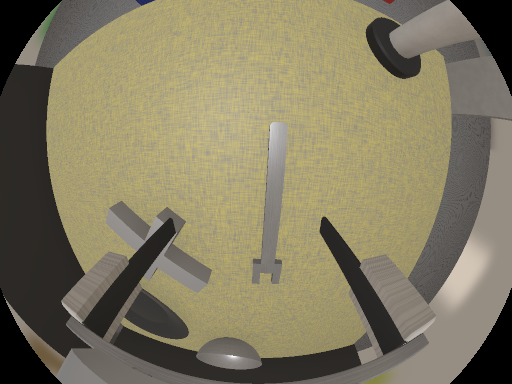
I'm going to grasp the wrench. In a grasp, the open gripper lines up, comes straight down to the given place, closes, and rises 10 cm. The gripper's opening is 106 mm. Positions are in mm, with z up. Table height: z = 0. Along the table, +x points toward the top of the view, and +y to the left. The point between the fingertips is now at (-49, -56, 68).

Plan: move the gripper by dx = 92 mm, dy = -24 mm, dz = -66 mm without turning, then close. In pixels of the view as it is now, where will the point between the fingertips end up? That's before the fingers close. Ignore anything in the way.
(273, 105)

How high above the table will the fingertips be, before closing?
2 mm

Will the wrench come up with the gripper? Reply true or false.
false

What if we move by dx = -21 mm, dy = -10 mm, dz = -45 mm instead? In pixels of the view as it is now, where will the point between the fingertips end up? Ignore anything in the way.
(258, 223)

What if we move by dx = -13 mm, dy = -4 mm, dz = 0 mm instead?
(250, 243)

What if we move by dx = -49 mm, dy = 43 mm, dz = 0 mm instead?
(197, 273)

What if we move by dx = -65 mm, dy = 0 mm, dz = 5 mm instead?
(247, 293)
